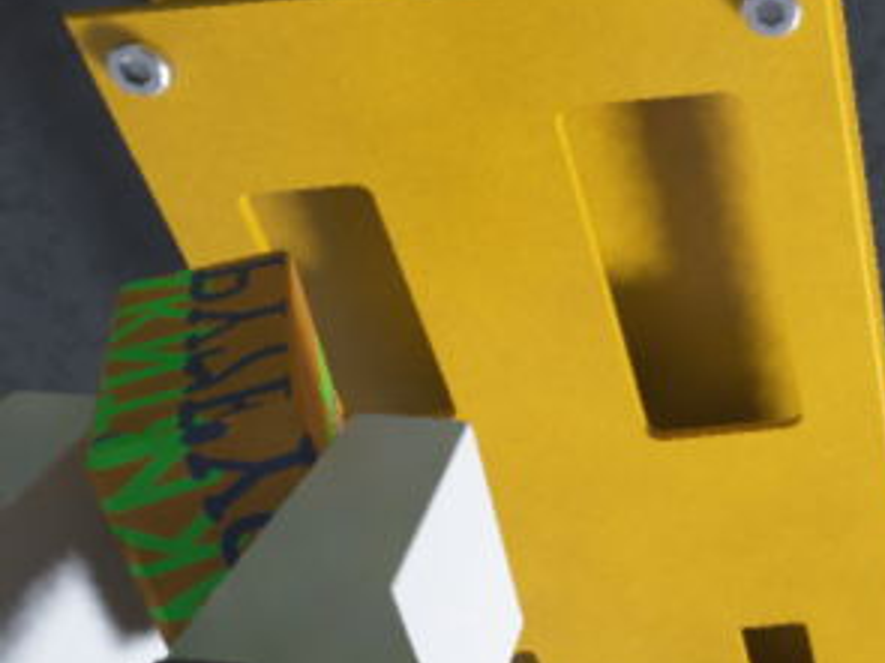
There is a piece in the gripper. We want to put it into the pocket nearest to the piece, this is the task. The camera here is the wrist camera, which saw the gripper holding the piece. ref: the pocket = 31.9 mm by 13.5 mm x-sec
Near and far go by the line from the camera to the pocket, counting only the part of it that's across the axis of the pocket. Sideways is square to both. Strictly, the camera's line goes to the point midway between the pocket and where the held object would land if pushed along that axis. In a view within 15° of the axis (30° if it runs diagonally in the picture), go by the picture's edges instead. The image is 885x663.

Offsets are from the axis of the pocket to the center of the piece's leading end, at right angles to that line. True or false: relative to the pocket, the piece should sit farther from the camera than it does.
True
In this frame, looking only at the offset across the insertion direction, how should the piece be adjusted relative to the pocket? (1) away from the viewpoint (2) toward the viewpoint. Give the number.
1
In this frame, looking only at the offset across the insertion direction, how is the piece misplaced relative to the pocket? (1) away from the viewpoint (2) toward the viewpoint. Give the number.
2
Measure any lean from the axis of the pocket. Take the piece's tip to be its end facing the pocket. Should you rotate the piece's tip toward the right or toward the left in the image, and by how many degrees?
Toward the right, 19°
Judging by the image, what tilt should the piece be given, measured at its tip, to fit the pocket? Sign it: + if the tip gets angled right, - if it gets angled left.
19°
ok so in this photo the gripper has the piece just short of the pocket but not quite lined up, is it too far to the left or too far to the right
too far to the left
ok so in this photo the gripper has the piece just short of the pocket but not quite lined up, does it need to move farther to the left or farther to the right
farther to the right
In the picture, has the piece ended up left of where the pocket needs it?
Yes
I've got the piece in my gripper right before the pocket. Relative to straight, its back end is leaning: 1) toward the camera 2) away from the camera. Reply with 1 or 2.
1
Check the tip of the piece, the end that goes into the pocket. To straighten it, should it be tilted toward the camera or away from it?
Toward the camera
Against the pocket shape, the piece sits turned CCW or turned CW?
CW
